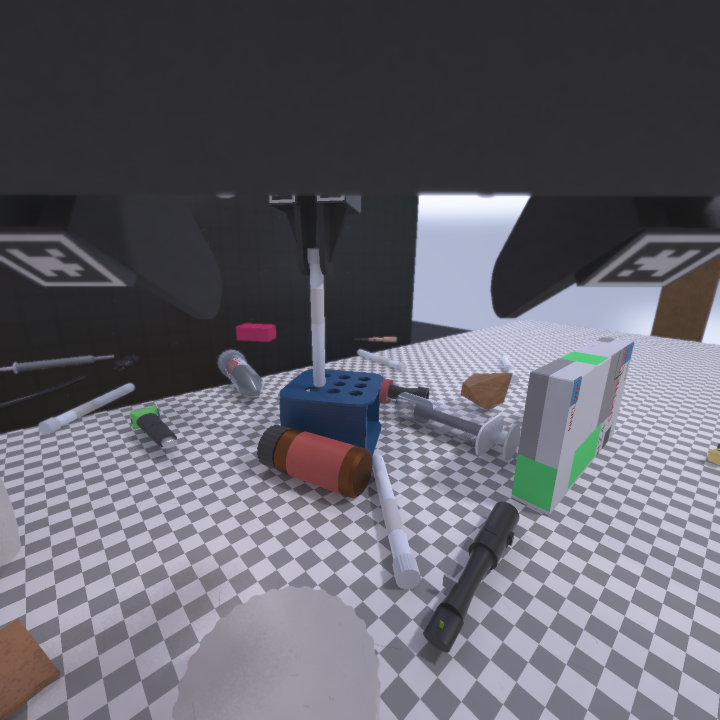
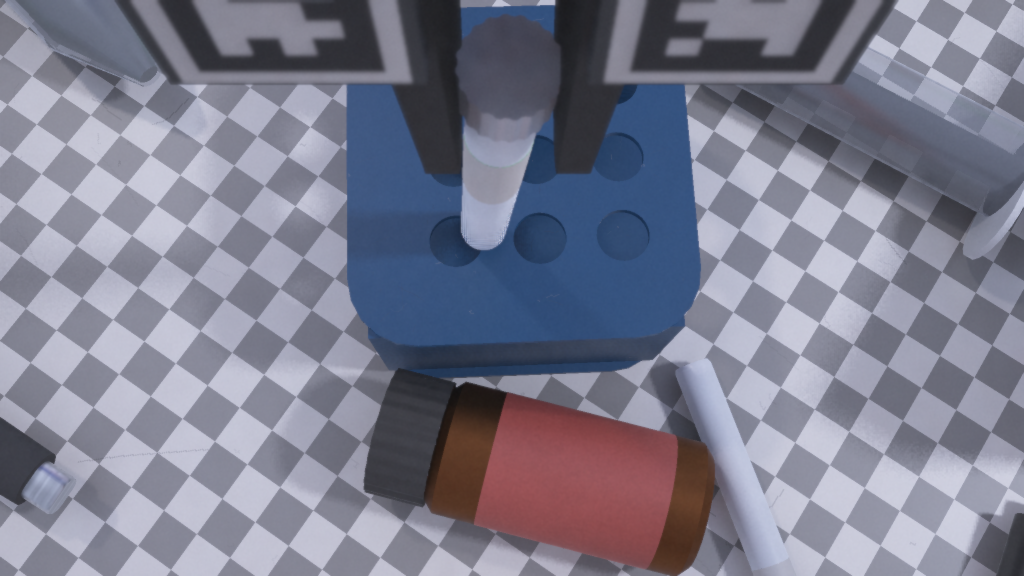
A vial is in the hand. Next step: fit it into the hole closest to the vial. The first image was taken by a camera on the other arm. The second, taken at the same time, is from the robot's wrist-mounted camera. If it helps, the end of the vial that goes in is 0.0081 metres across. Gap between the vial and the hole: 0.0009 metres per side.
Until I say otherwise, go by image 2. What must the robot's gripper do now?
Tilt the vial's tail end 7 deg further from the camera, pivoting on its lower end. Shift the vial 5.1 mm to the left and 0.9 mm nearer to the camera. Then push it straight in.
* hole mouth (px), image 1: (311, 389)
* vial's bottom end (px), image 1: (319, 384)
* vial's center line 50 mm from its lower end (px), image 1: (317, 313)
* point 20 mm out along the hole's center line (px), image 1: (311, 361)
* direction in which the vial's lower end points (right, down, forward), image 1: [-0.02, 0.92, 0.39]
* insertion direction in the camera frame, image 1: [-0.02, 0.96, 0.27]
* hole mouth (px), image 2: (456, 241)
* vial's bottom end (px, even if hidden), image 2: (483, 228)
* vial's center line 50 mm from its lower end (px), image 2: (493, 165)
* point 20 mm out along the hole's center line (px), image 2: (452, 207)
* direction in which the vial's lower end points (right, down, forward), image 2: [-0.06, 0.11, 0.99]
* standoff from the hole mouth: 3.6 mm
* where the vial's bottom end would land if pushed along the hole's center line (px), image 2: (483, 234)
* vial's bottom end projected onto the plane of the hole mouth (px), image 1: (319, 389)
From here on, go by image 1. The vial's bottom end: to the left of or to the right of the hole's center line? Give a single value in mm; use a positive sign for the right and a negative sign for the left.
5.2
